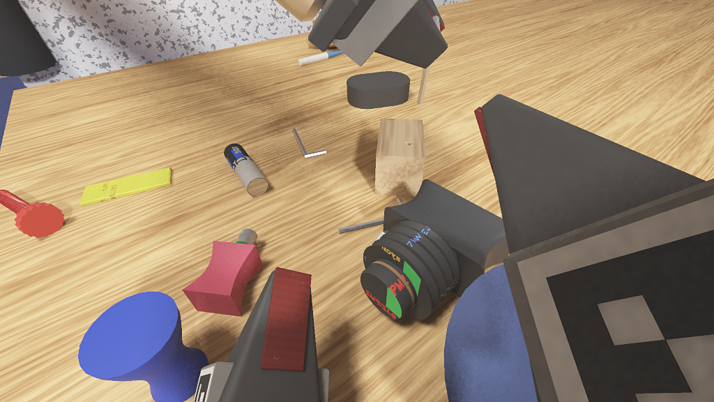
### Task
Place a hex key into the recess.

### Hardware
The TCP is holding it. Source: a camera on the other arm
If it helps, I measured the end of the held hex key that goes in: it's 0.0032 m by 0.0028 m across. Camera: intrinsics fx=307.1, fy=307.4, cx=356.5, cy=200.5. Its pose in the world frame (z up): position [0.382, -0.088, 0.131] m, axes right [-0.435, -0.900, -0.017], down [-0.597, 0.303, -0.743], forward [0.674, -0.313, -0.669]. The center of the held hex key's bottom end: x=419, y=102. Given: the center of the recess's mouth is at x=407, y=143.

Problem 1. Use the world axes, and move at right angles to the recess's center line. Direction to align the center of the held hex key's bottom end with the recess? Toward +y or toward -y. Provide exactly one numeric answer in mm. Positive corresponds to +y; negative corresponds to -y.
+3.7
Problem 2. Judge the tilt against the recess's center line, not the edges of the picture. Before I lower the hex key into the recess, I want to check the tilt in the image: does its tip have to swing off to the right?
Yes
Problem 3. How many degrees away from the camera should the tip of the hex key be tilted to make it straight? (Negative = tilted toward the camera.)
-12°
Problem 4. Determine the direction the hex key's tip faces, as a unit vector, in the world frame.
[0.19, -0.08, -0.98]
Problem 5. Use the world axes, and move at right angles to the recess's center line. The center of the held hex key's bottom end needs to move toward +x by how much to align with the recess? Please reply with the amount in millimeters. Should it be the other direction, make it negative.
+2.1
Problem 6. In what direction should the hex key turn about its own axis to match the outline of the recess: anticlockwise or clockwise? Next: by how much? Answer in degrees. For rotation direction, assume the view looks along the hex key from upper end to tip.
Can't tell exactly from this view: probably between 10° clockwise and 68° anticlockwise. I'd look again from closer, or from another side.
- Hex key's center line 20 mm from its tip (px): x=426, y=69
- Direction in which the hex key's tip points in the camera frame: [0.00, 0.59, 0.81]
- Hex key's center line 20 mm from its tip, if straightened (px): x=424, y=65
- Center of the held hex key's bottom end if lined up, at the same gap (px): x=412, y=102
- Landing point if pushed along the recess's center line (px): x=414, y=143
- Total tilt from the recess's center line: 12°
